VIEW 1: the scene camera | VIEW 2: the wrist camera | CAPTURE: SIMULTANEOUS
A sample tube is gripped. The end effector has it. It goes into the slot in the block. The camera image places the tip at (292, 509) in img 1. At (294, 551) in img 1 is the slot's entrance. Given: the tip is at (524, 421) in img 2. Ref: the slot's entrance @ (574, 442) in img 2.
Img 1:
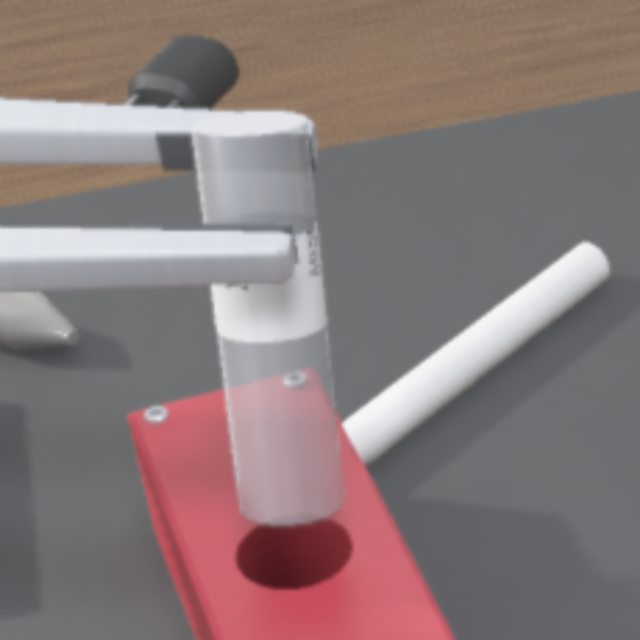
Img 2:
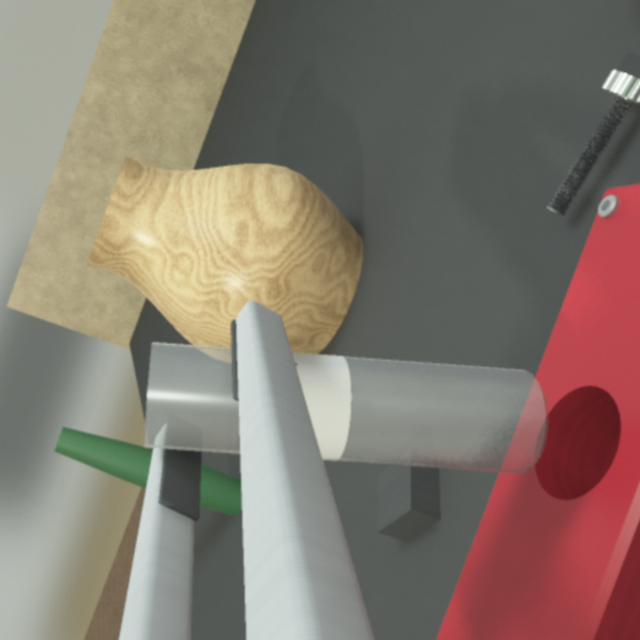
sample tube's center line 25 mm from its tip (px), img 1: (278, 384)
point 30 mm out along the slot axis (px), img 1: (271, 428)
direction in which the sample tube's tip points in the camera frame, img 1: [0.03, 0.88, 0.48]
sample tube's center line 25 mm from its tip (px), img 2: (397, 412)
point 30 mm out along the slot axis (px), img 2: (438, 392)
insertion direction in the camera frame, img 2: [0.93, 0.33, 0.14]
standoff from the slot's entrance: 0.011 m
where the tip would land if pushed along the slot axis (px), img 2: (571, 438)
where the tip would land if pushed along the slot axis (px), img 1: (300, 551)

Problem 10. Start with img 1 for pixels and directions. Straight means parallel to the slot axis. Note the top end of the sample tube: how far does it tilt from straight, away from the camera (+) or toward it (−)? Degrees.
16.5°

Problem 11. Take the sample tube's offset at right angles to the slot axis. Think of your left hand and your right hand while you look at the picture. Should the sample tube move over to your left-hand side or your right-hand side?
It should move over to the left-hand side.

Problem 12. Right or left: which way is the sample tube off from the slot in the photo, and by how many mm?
Right, 1 mm

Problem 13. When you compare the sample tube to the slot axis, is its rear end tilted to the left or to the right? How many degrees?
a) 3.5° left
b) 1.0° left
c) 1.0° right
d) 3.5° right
d

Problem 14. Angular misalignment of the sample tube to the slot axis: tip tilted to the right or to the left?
left
